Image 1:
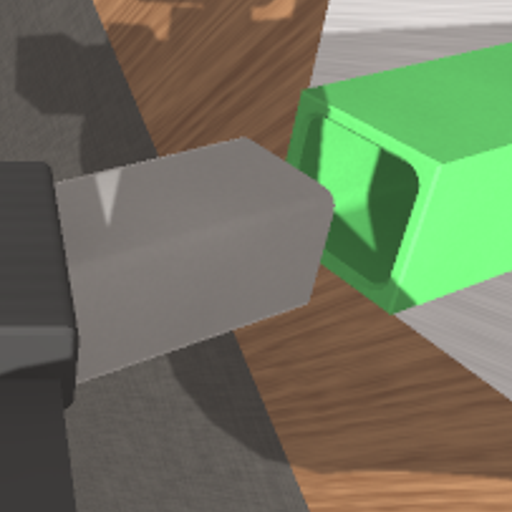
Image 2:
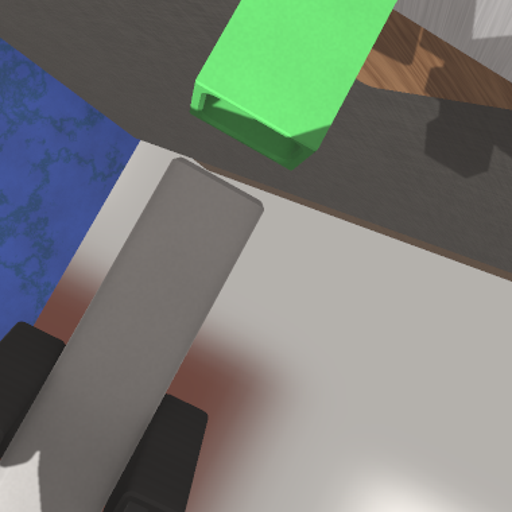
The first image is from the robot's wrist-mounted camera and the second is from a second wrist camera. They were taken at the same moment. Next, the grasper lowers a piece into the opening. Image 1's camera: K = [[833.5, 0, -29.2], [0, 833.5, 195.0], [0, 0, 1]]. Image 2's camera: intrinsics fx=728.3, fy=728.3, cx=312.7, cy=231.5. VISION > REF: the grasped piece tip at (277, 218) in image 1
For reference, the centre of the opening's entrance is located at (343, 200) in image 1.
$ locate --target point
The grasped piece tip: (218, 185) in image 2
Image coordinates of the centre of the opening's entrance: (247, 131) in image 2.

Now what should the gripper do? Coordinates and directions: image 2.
It's lined up and straight, so push it straight in.
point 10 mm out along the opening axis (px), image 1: (292, 215)
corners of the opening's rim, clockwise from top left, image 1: (308, 111), (419, 172), (379, 292), (281, 222)
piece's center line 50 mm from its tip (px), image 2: (91, 414)
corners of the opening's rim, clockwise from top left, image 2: (205, 92), (302, 147), (283, 164), (199, 116)
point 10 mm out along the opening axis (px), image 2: (224, 173)
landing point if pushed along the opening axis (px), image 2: (247, 131)
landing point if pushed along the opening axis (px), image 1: (341, 199)
